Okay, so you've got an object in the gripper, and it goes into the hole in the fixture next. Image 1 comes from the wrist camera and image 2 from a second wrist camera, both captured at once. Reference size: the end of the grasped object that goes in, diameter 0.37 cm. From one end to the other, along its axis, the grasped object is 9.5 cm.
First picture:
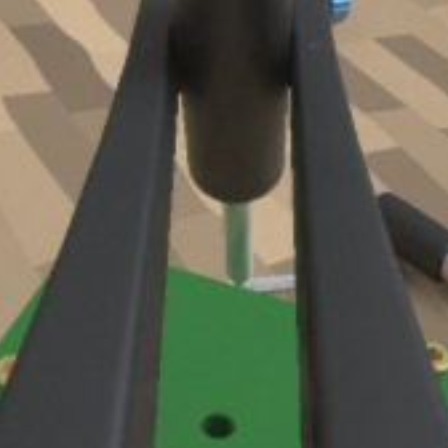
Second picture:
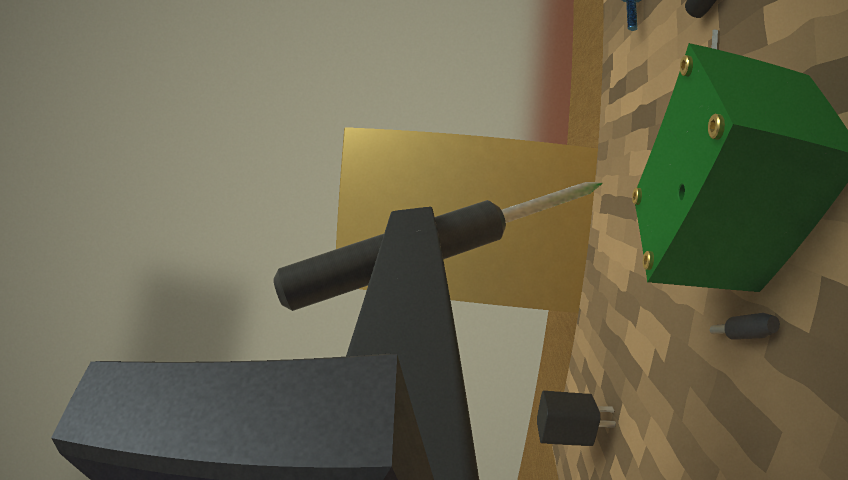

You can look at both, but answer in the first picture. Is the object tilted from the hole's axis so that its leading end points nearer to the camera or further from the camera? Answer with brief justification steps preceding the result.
If it were straight, the object would be seen about 52° from end-on
It's seen about 22° from end-on
Its tail end leans 52 - 22 = 30° nearer to the camera, so its leading end points further from the camera
So: Further
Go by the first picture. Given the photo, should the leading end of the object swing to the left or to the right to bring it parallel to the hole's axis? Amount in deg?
Left, 4 degrees
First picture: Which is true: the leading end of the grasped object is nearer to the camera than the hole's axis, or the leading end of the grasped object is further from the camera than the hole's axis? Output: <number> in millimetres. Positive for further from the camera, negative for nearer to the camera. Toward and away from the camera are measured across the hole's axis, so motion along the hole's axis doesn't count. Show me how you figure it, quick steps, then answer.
The first picture: leading end at [239, 285], hole at [217, 424]
The second picture: leading end at [601, 183], hole at [681, 192]
Let g be the gap along the axis, d the offset away from the first picture's camera, and s the offset to the right in the first picture
s ≈ -0.2 mm
In the first picture it looks 18.6 mm out along the axis: 0.72 g + 0.69 d = 18.6
In the second picture it looks 0.4 mm across the axis (down is positive): -0.55 d - 0.83 s = 0.4
Solving: g = 26.2 mm, d = -0.4 mm
So: -0.4
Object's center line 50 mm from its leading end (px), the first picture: [234, 100]
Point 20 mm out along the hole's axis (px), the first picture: [235, 318]
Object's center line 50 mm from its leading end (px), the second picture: [447, 235]
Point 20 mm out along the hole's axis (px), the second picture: [621, 184]
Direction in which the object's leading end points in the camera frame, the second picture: [0.93, -0.31, 0.21]
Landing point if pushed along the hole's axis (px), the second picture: [681, 193]
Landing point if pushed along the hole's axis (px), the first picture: [215, 426]
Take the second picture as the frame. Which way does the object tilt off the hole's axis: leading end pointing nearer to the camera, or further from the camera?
Further
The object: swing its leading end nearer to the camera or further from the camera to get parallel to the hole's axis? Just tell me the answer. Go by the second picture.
Nearer
